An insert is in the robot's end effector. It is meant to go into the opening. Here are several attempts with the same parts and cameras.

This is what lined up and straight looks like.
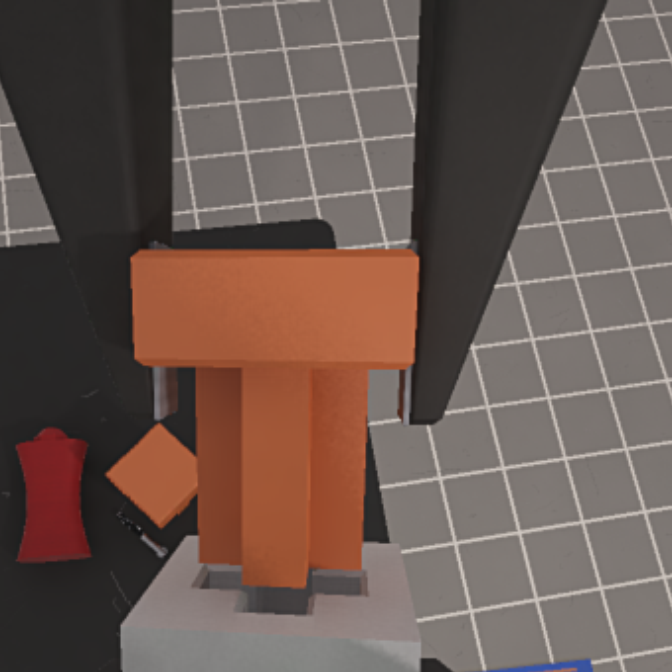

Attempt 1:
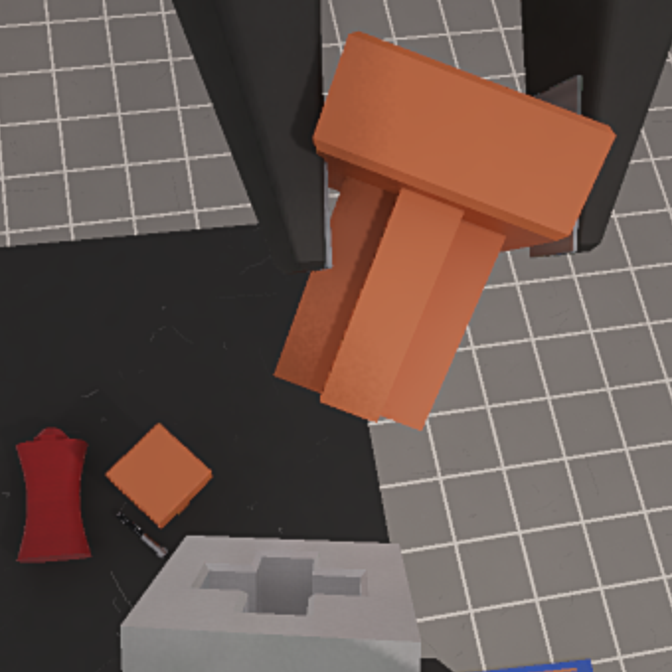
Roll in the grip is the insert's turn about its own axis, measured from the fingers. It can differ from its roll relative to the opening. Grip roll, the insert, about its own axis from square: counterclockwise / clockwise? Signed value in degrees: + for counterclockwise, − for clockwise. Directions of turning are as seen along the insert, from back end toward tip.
-22
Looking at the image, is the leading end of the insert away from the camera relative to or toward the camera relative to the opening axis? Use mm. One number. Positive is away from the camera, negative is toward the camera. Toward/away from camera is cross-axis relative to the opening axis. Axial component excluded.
10
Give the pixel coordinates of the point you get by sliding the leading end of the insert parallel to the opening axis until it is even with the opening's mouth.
[342, 559]
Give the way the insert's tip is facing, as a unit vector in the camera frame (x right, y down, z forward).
[-0.34, 0.90, 0.28]

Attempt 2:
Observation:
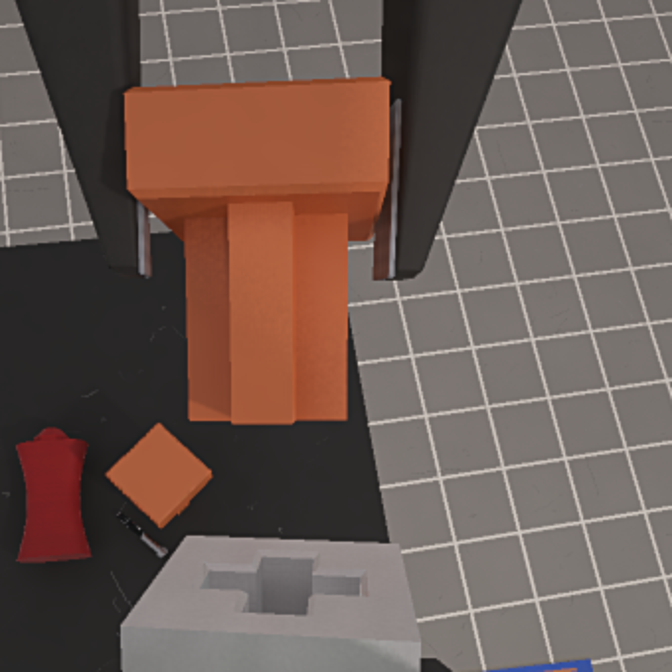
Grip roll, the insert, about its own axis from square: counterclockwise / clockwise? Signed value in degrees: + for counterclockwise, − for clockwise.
-10
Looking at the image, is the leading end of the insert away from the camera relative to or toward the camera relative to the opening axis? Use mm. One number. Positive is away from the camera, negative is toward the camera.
8
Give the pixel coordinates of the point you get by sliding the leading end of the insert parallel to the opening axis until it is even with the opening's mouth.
[269, 560]
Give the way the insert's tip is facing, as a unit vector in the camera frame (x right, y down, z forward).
[0.01, 0.99, 0.13]

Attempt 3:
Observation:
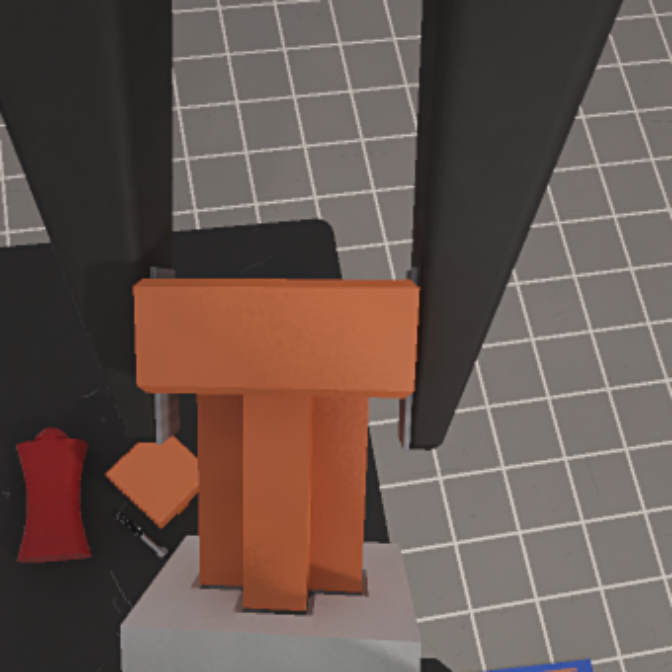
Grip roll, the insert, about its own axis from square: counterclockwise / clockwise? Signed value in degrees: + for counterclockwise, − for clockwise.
0
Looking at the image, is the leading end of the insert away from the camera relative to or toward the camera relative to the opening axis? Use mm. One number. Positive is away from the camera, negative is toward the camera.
0
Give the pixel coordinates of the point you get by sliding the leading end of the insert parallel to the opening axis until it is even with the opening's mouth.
[282, 578]
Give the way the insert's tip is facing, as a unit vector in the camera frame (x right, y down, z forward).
[-0.01, 0.97, 0.22]
